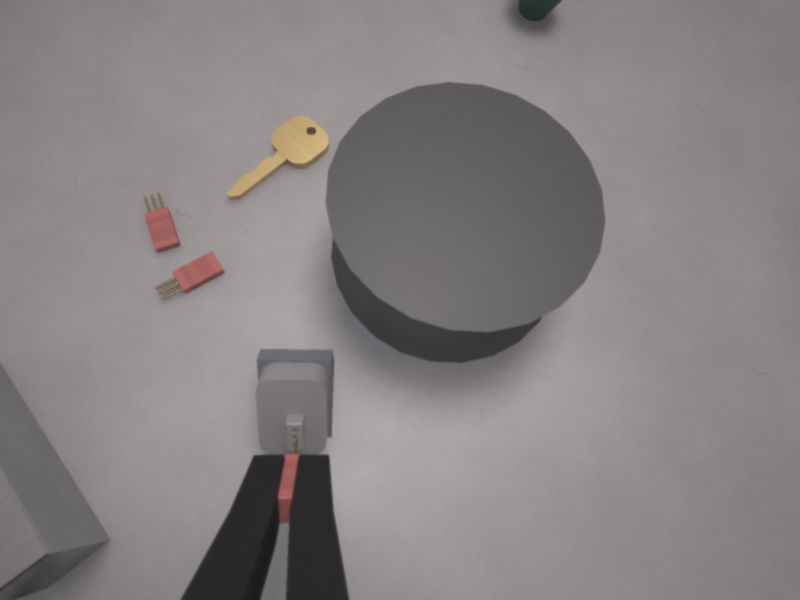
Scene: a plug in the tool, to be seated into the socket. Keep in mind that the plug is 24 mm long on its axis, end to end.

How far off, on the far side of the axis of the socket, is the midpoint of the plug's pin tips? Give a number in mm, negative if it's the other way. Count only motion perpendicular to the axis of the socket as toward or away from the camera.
-3.2

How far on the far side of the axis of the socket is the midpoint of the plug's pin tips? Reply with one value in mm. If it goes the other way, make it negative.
-3.2

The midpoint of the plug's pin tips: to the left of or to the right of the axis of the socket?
Right

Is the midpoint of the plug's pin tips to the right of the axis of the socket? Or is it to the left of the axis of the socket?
Right

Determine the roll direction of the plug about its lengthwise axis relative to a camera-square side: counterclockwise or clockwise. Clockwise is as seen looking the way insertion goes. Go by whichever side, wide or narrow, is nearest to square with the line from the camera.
Counterclockwise
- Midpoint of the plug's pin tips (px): (296, 447)
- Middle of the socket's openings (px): (294, 437)
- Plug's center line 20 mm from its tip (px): (287, 500)
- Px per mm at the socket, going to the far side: 2.7
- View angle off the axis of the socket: 39 degrees
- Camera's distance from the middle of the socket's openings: 16.7 cm
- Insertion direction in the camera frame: [-0.07, -0.41, 0.91]
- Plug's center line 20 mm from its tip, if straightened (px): (287, 500)
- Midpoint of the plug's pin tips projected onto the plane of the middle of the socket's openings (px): (299, 429)
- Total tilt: 0 degrees
